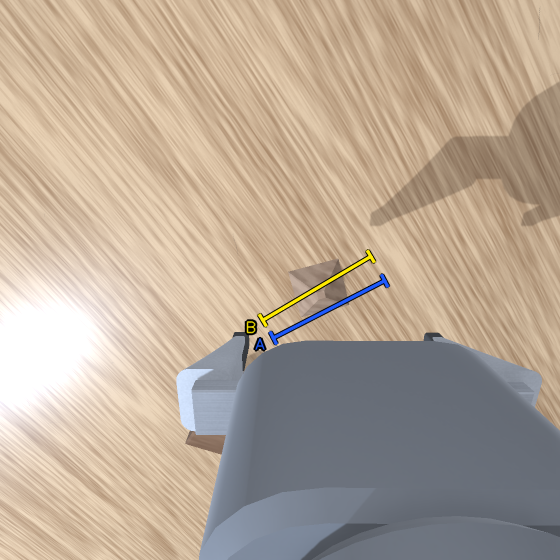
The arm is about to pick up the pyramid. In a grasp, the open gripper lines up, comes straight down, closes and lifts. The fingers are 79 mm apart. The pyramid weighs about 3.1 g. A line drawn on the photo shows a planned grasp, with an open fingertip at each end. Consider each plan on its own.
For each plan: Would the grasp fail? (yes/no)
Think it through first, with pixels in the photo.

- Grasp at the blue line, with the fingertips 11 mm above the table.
Open fingertips: (273, 338) and (384, 280)
Way in: clear.
Between the pads: nothing. They close 3 mm short of it.
Answer: yes

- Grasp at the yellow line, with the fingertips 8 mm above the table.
Open fingertips: (262, 320) and (370, 256)
Way in: clear.
The fingers overlap it by 5 mm from their tips.
They meet a corner or a slope.
That's too steep for friction to hold.
Answer: yes
